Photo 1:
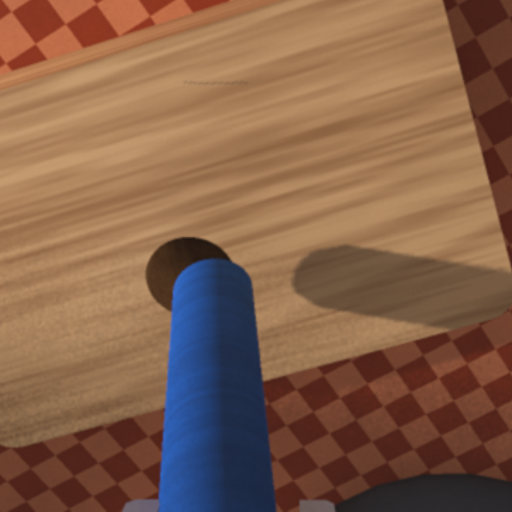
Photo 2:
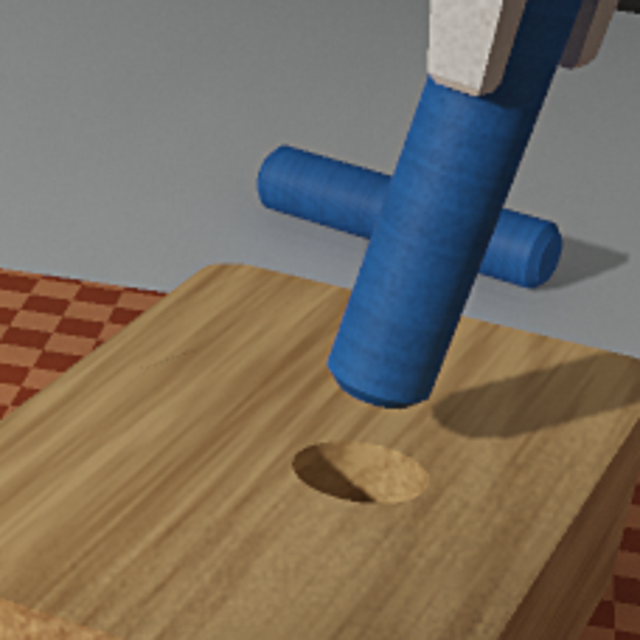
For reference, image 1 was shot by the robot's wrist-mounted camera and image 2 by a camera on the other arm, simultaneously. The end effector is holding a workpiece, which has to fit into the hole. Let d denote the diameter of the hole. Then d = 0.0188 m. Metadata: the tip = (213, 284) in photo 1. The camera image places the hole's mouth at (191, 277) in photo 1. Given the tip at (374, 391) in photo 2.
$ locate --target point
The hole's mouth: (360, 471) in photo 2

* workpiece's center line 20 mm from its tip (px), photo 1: (214, 362)
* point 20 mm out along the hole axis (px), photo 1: (171, 338)
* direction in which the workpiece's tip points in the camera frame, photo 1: [-0.15, -0.39, 0.91]
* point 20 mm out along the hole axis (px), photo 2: (383, 335)
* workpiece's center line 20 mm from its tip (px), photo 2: (424, 255)
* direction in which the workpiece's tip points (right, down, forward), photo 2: [-0.24, 0.83, 0.51]
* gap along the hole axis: 8.9 mm
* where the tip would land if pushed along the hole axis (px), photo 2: (364, 449)
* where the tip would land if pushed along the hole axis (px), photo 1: (219, 260)

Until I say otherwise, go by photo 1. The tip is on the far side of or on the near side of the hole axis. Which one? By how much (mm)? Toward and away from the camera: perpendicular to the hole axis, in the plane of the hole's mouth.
near side, 5.4 mm

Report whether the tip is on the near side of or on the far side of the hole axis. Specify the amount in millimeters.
near side, 5.4 mm

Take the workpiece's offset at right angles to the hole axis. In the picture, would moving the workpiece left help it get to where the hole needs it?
Yes

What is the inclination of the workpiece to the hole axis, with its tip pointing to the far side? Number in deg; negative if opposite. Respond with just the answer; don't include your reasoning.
-4

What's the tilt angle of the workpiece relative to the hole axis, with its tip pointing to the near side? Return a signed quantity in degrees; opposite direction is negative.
4

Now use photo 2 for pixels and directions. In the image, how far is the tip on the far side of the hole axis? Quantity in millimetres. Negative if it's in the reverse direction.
7.1

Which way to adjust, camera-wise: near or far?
Near.

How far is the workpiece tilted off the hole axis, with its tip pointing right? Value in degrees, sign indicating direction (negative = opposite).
-10
